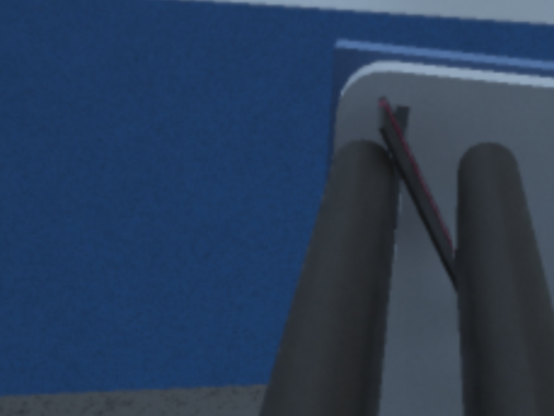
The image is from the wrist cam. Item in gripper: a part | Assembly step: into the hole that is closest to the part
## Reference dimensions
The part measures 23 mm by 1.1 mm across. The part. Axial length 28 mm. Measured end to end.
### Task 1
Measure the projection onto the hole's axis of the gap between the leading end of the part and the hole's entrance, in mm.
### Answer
1.3
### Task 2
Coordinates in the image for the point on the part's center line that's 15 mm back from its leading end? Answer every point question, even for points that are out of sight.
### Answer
(418, 189)
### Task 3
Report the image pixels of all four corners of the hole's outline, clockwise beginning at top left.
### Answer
(395, 107), (407, 108), (393, 257), (381, 256)
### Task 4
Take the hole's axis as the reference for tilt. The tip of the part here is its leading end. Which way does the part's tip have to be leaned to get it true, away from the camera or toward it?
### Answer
Toward
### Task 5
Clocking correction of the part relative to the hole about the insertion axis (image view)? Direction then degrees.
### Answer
CW 30.0 deg
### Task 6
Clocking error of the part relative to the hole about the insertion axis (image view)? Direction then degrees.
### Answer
CCW 30.0 deg
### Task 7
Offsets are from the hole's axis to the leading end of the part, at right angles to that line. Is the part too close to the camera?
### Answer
Yes.
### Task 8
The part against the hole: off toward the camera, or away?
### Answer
toward the camera
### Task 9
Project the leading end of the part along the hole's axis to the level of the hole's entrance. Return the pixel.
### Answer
(415, 164)
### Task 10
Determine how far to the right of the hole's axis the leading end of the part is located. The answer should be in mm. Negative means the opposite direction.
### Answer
+2.9
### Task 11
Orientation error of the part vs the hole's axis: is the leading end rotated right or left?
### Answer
left
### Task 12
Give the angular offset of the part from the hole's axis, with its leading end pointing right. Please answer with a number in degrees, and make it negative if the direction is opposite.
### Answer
-1.8
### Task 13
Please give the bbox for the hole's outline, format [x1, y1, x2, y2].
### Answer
[381, 107, 407, 257]
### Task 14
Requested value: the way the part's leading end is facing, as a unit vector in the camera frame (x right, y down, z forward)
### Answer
[-0.12, -0.19, 0.97]
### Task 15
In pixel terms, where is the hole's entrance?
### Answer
(394, 184)
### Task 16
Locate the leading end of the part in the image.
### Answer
(415, 167)
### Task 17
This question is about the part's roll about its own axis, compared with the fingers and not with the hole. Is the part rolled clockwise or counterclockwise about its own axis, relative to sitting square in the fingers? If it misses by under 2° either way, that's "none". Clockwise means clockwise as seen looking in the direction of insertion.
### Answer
counterclockwise
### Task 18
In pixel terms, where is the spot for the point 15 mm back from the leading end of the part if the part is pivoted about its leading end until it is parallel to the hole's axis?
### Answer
(413, 203)
